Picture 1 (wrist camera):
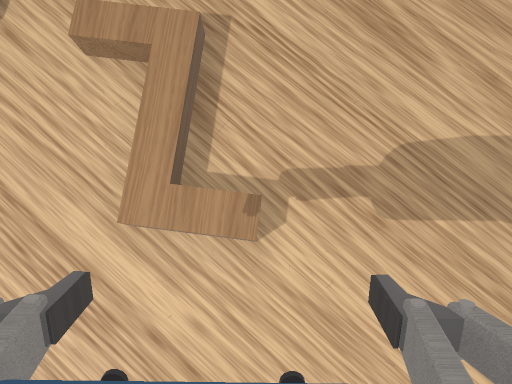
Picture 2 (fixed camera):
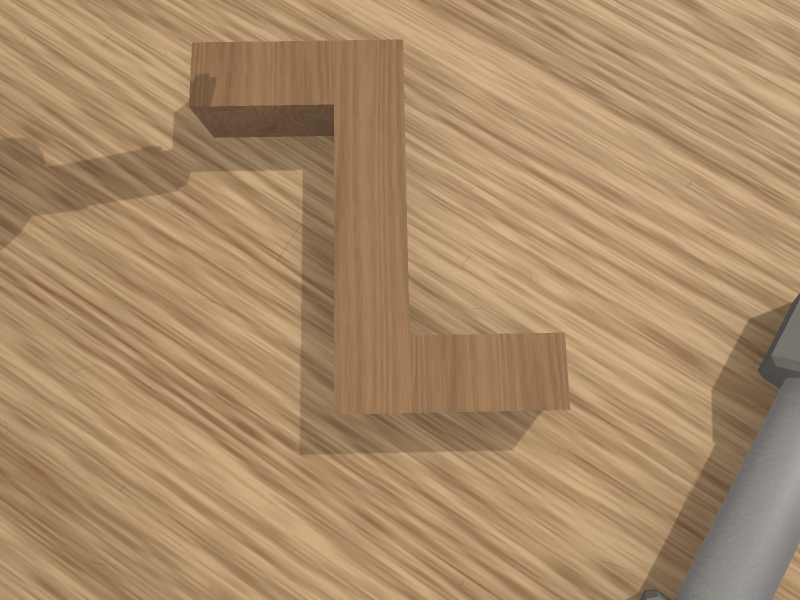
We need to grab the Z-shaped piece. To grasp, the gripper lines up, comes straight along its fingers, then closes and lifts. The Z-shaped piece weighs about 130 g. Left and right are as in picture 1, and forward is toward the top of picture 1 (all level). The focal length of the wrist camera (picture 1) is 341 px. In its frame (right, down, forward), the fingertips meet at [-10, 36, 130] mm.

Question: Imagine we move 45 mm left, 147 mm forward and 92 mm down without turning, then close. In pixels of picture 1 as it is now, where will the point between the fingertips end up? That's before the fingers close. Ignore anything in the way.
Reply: [180, 63]

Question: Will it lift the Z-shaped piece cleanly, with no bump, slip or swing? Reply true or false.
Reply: true
